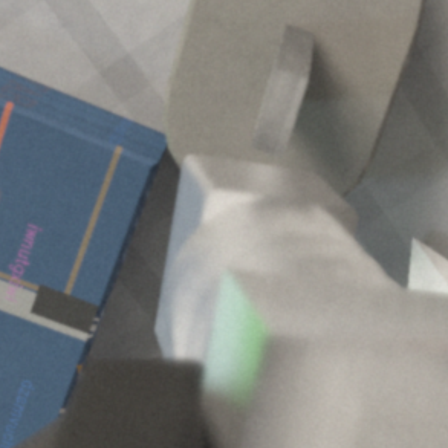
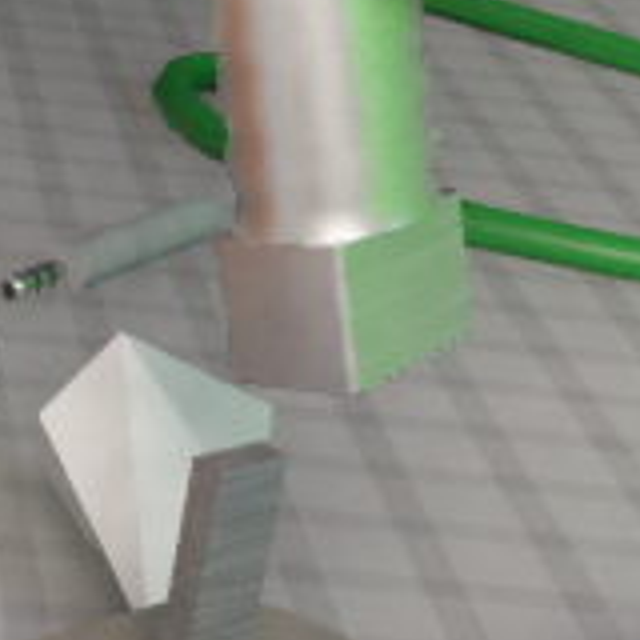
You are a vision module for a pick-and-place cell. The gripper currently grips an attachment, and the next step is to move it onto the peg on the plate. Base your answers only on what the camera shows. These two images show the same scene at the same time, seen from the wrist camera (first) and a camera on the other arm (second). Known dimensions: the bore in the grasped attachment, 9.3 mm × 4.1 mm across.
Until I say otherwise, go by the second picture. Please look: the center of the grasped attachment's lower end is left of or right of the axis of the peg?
right
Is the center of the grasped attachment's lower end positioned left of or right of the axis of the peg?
right
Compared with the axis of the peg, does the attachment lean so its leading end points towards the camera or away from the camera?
towards
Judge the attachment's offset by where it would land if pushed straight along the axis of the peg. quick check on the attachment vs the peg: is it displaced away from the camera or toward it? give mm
away from the camera, 10.2 mm
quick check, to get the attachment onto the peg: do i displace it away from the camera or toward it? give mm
toward the camera, 10.2 mm
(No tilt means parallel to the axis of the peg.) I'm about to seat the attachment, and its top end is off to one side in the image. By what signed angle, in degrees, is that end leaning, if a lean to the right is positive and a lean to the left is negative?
-17°
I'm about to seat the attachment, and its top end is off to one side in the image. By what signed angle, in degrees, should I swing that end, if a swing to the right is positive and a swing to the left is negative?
17°
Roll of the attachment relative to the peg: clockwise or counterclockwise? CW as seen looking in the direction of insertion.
counterclockwise
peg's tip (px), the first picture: (279, 113)
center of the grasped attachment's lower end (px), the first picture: (236, 254)
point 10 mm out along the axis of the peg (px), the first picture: (272, 143)
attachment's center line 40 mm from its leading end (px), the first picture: (351, 438)
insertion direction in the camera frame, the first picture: [-0.02, -0.43, 0.90]
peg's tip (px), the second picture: (240, 456)
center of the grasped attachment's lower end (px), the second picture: (353, 357)
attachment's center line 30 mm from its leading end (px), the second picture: (316, 26)
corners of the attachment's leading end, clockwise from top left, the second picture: (227, 382), (351, 320), (478, 332), (355, 398)
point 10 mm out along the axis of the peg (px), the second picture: (260, 349)
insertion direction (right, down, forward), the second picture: [-0.12, 0.92, 0.36]
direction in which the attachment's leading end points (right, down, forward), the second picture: [0.15, 0.95, 0.27]
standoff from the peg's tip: 7.2 mm
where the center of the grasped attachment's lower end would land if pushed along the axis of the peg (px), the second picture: (338, 431)
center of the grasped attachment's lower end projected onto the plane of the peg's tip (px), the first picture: (242, 228)
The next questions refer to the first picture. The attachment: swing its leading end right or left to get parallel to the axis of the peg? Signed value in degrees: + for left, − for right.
-15
